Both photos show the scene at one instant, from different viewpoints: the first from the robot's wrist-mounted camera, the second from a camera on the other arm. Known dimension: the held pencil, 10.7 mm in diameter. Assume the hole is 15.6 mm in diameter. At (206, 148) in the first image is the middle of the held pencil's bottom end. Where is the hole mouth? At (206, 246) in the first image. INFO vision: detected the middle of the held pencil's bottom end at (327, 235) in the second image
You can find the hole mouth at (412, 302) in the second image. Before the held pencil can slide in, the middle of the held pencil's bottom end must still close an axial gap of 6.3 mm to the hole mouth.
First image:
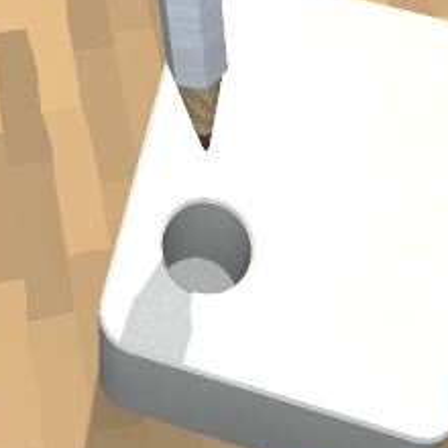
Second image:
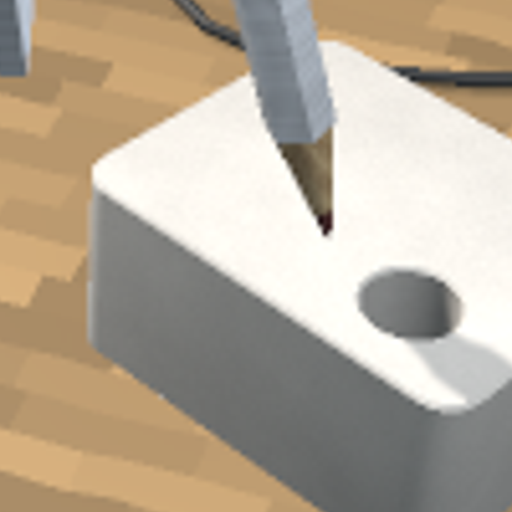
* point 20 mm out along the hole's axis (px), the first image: (215, 200)
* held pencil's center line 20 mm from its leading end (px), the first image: (197, 70)
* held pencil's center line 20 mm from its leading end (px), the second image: (302, 129)
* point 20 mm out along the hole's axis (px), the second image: (430, 198)
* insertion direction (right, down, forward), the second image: [-0.08, 0.74, 0.66]
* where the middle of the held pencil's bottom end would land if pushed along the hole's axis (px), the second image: (323, 267)
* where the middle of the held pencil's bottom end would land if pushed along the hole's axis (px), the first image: (203, 163)
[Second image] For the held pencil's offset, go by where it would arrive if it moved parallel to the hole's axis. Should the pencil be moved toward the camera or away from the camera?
toward the camera
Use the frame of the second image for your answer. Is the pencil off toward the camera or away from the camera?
away from the camera
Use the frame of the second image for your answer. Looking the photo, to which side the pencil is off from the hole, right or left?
Left
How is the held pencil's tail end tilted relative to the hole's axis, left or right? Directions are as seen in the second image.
left
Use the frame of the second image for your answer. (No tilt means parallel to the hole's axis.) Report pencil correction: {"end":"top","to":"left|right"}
{"end":"top","to":"right"}
